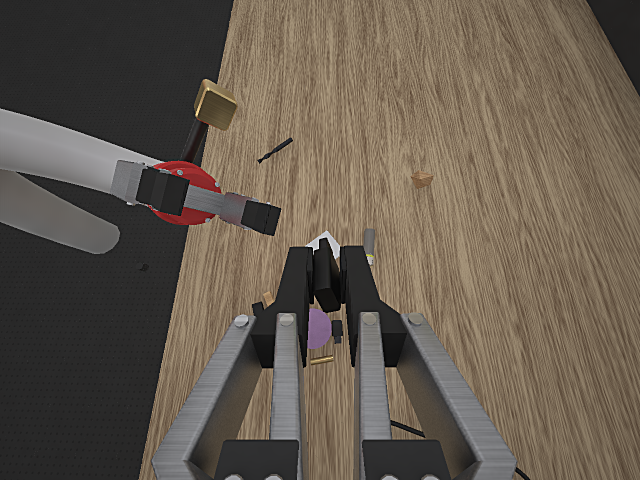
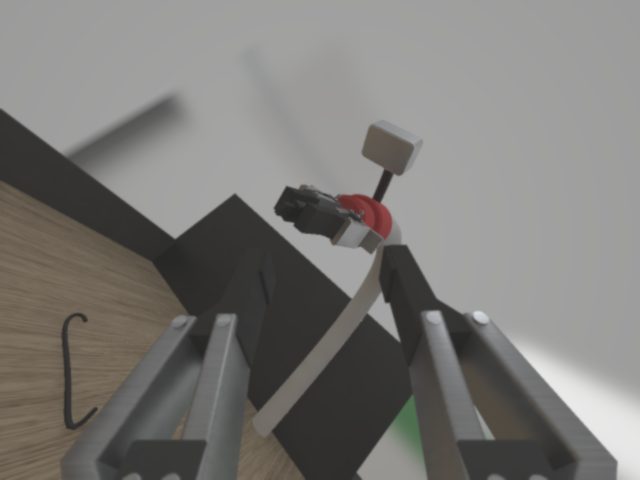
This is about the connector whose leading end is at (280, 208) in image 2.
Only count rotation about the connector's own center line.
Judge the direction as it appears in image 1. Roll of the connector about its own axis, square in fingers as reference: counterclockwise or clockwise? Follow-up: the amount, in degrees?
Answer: counterclockwise, 17 deg
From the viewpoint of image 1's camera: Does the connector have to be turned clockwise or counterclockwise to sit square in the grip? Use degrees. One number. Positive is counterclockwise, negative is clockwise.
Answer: -17
